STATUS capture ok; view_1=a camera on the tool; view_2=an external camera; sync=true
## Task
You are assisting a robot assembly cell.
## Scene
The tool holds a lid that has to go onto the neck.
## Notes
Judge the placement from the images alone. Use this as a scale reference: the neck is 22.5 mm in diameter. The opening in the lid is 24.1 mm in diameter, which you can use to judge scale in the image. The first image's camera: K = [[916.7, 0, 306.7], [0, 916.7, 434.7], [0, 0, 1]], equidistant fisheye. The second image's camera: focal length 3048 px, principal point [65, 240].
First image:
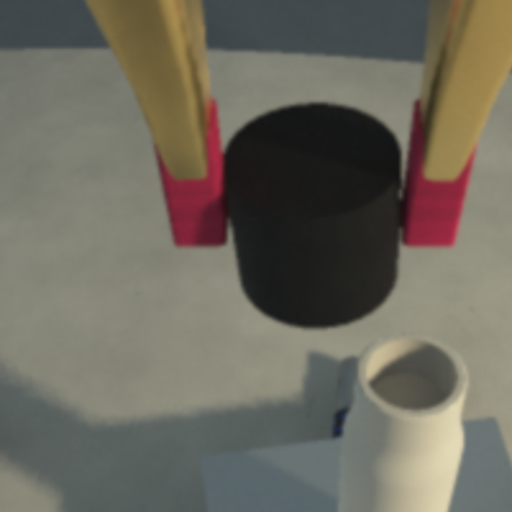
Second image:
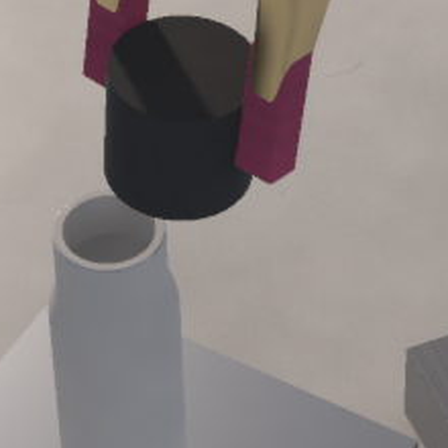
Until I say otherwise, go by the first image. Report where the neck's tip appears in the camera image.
[412, 373]
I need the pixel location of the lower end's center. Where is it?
[318, 268]
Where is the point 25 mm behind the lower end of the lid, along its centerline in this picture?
[312, 159]
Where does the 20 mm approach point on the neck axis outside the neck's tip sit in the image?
[421, 304]
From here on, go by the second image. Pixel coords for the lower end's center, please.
[178, 168]
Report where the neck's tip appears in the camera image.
[108, 229]
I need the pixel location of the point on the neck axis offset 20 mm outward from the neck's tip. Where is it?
[103, 157]
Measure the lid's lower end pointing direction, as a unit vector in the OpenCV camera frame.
[-0.01, 0.69, 0.73]
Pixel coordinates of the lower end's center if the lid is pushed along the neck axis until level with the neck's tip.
[182, 274]
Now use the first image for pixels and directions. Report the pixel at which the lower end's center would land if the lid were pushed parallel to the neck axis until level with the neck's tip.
[317, 374]
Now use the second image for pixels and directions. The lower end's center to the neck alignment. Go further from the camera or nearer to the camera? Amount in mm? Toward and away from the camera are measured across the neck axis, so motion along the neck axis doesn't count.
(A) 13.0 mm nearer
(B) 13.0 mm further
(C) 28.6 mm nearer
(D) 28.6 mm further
B
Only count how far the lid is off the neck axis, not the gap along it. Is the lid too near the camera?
Yes
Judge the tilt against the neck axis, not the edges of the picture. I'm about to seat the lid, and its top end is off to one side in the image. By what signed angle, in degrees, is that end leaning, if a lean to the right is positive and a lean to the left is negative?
4°
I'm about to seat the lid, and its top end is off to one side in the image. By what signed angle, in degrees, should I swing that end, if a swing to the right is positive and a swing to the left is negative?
-4°
